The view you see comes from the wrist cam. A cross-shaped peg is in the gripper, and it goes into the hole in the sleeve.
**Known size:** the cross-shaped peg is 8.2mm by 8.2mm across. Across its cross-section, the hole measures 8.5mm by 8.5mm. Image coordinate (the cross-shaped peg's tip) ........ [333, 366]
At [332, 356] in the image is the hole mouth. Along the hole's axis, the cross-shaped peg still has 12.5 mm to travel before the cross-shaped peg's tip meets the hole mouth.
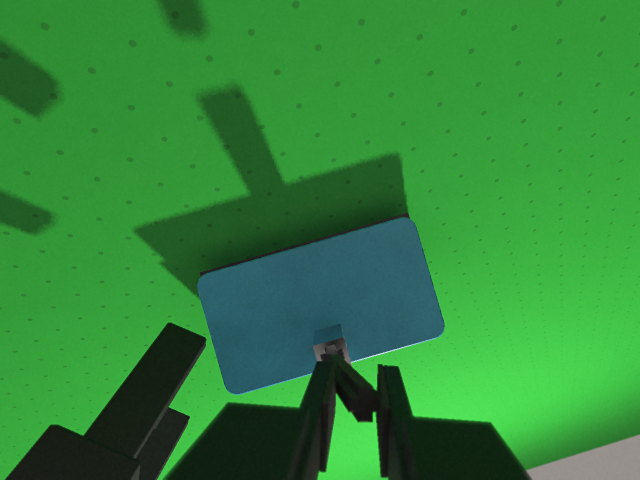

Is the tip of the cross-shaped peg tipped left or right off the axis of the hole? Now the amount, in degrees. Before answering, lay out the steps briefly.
Tip at [333, 366]
50 mm back along its center line: [363, 401]
If it were straight, that would be at [338, 422]
The difference has a component of 25.3 px right
At about 4.14 px/mm, that's 25.3 / 4.14 = 6.1 mm
Its back end leans asin(6.1 / 50) = 7° that way, so its tip points left
So: left, 7 degrees
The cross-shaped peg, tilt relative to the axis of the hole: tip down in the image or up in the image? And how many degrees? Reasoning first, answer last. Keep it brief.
Tip at [333, 366]
50 mm back along its center line: [363, 401]
If it were straight, that would be at [338, 422]
The difference has a component of 20.3 px up in the image
At about 4.16 px/mm, that's 20.3 / 4.16 = 4.9 mm
Its back end leans asin(4.9 / 50) = 6° that way, so its tip points down in the image
So: down, 6 degrees
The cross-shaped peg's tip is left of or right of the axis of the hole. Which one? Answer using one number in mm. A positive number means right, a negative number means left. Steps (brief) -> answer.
Tip at [333, 366], hole at [332, 356]
Gap along the axis ≈ 12.5 mm
Pushed straight in, it lands at [332, 357]
Its miss has a component of 0.1 px right
Scale that way ≈ 2.6 px/mm
Offset = 0.1 / 2.6 = 0.0 mm
So: 0.0
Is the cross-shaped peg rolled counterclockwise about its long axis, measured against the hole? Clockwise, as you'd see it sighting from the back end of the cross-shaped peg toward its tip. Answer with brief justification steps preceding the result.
Across its tip, its midline runs from [323, 365] to [343, 366]
Matched to the hole, that would run from [323, 369] to [343, 362]
So it's rolled about 18° clockwise
So: no
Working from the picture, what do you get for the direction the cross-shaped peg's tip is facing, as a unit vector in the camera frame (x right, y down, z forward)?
[-0.11, 0.11, 0.99]
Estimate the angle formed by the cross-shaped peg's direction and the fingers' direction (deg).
14 degrees
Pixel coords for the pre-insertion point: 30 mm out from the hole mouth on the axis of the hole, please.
[334, 380]
